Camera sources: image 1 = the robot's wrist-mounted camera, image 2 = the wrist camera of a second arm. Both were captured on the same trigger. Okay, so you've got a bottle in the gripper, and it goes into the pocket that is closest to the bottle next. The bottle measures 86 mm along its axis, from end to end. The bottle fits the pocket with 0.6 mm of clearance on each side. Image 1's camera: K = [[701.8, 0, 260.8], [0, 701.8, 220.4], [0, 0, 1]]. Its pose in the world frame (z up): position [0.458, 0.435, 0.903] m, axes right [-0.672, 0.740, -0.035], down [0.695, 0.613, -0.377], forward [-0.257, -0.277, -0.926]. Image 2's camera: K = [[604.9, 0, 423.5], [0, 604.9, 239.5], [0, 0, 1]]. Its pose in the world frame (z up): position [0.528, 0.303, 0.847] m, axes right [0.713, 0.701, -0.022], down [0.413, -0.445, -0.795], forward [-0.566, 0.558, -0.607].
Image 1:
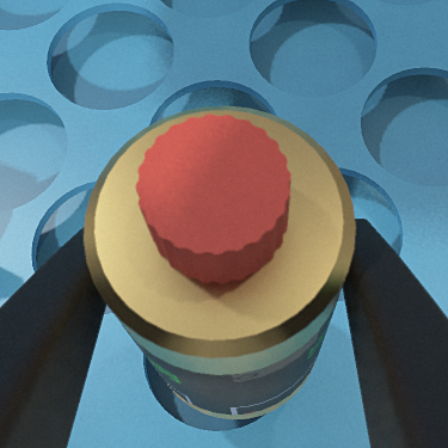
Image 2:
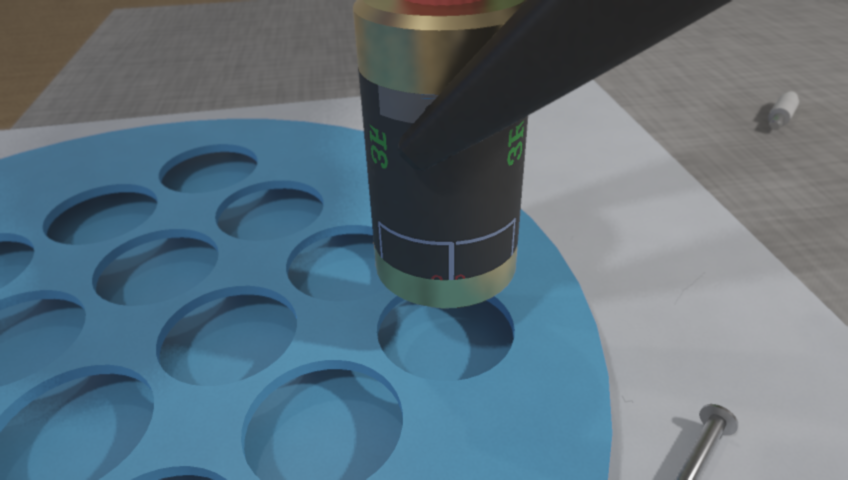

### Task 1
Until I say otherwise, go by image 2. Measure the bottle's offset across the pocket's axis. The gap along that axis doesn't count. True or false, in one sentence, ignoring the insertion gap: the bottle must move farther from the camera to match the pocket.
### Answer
False, it must not move farther from the camera.

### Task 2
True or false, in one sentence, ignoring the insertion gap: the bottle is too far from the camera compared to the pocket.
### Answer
True, it is too far from the camera.

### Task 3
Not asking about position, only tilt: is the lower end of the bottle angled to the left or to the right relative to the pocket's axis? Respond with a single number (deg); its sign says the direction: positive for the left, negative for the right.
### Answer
0

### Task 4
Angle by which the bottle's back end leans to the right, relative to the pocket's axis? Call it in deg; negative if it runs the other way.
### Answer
0

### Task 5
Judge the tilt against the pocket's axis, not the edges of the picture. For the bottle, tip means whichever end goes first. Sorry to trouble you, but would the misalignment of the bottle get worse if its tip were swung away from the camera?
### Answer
No

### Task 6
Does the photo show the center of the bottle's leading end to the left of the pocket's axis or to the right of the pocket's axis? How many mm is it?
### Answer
Right, 0.1 mm
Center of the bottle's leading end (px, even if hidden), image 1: (236, 335)
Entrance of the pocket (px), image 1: (219, 351)
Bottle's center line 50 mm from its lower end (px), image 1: (227, 270)
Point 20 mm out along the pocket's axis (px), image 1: (211, 334)
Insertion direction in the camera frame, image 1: [0.03, 0.38, 0.93]
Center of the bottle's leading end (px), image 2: (445, 266)
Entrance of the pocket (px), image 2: (445, 326)
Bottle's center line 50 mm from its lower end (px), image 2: (445, 100)
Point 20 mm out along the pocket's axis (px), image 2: (445, 275)
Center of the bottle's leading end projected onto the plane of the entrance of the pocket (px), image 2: (445, 312)
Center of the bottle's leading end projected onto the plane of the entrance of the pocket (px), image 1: (241, 351)

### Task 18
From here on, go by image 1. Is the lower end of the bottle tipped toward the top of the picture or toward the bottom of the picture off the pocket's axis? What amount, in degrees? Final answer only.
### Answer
0°

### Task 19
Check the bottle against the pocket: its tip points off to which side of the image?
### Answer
Left
